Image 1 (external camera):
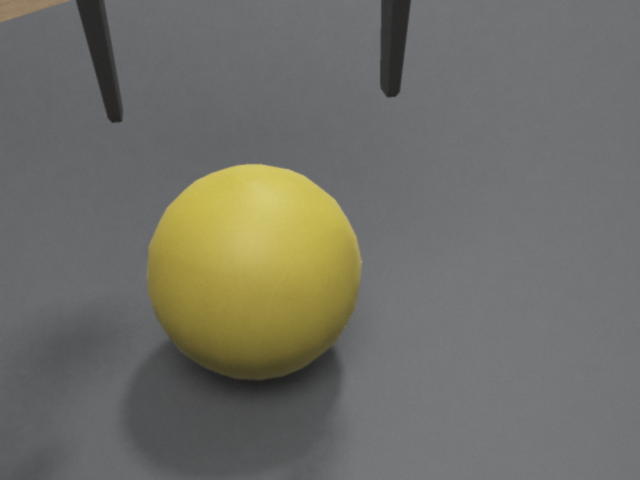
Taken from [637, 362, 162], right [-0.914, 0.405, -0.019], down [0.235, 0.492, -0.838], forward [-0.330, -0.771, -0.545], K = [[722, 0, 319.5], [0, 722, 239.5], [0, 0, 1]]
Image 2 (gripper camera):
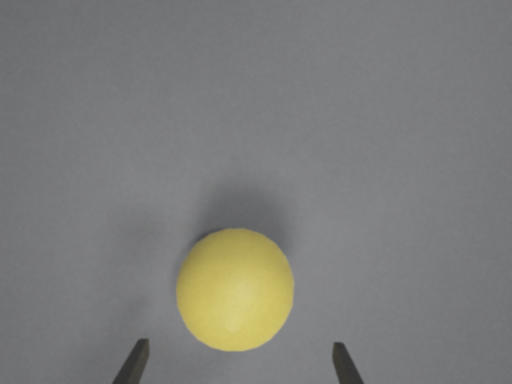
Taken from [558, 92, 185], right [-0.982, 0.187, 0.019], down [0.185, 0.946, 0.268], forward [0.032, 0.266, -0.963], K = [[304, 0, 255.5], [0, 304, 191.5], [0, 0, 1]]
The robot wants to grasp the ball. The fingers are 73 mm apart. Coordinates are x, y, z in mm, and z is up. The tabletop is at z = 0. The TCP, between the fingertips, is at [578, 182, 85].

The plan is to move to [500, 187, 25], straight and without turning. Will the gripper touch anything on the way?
Yes.

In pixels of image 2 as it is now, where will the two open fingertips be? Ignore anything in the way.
[315, 252] and [438, 255]

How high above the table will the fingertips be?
25 mm

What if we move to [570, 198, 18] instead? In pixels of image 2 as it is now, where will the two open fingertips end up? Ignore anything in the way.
[204, 283] and [321, 286]
